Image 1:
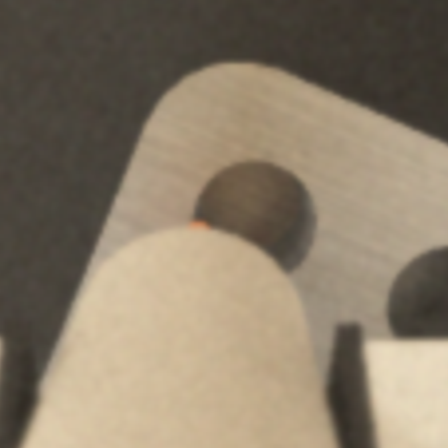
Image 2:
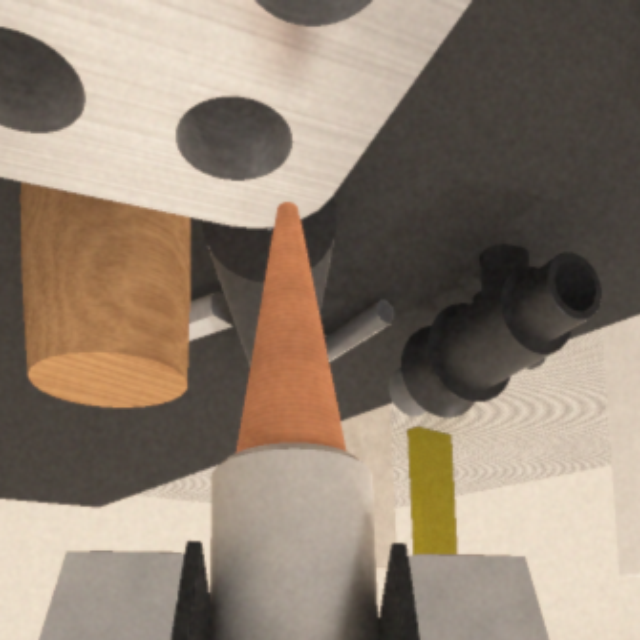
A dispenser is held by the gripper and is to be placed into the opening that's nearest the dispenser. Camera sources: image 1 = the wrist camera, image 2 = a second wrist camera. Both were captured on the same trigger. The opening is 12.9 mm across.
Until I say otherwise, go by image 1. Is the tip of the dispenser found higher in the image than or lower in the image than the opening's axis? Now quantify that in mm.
Lower, 0.1 mm
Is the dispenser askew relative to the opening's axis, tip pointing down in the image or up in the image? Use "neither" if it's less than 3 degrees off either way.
Up
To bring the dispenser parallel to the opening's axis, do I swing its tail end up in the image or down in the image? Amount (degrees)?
Up, 8 degrees
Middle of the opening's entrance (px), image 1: (254, 223)
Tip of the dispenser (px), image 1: (197, 233)
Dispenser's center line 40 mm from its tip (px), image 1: (187, 388)
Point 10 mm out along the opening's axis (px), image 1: (256, 234)
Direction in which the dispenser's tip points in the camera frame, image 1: [0.02, -0.36, 0.93]
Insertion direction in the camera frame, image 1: [0.03, -0.23, 0.97]
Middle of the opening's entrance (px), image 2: (234, 142)
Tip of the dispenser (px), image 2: (287, 209)
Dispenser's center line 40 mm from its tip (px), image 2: (293, 566)
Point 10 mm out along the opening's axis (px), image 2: (237, 228)
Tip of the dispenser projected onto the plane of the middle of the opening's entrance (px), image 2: (285, 139)
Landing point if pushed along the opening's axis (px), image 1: (200, 224)
